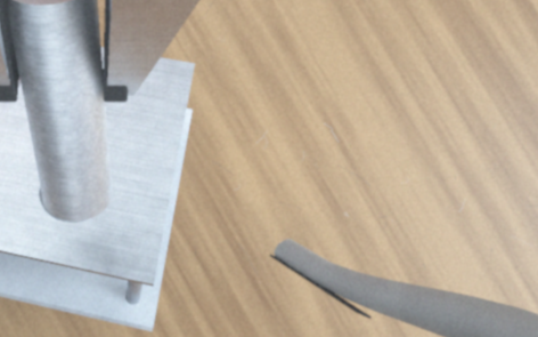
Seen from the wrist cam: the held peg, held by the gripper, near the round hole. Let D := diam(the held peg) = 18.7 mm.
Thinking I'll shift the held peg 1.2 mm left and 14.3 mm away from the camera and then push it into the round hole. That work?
Not yet. Tilt the held peg's back end 3° right and 15° towards the camera, pivoting on its tip. Then make that move, and guide it straight in.
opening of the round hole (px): (72, 191)
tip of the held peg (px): (77, 194)
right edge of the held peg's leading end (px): (111, 191)
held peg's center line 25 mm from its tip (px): (68, 124)
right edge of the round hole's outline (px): (106, 189)
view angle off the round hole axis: 28°
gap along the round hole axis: 25.6 mm
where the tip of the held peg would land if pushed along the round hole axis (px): (79, 233)
